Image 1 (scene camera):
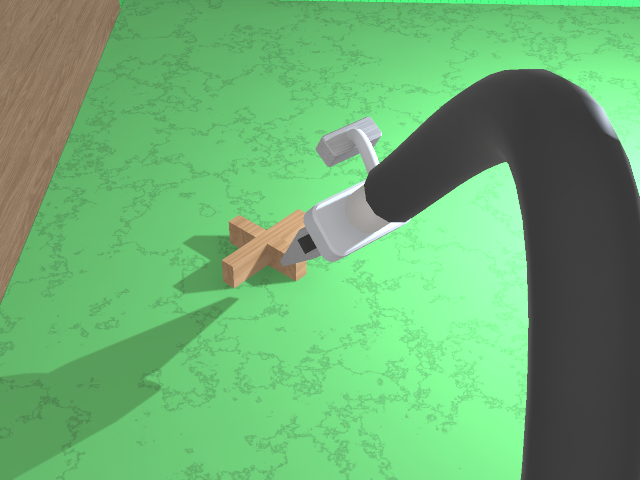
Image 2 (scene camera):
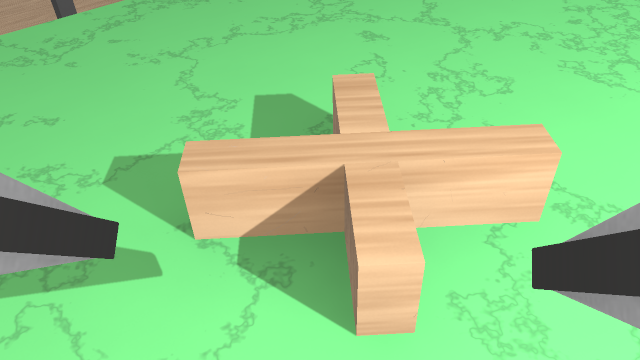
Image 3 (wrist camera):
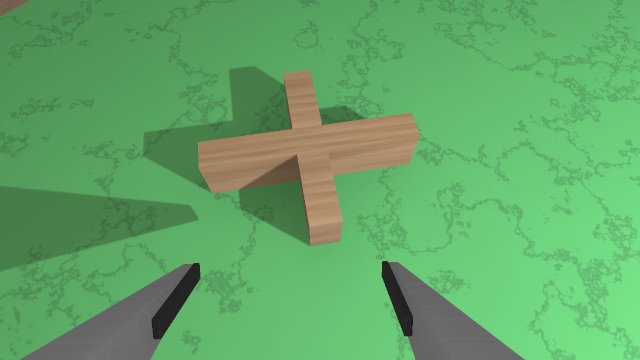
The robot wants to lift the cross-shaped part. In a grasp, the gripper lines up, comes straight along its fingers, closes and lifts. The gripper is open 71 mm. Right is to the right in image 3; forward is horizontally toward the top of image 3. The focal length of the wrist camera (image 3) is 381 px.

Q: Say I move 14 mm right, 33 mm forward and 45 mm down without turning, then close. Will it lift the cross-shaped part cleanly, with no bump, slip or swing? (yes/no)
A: no

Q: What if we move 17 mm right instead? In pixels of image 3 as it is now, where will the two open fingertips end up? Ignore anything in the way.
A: [244, 270] and [425, 268]

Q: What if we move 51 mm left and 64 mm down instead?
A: [137, 301] and [269, 300]

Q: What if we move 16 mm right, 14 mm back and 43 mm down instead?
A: [253, 324] and [403, 323]

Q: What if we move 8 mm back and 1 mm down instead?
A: [197, 292] and [383, 290]

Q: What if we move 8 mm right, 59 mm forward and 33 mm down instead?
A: [247, 177] and [378, 176]

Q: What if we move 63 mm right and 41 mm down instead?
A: [352, 292] and [497, 291]
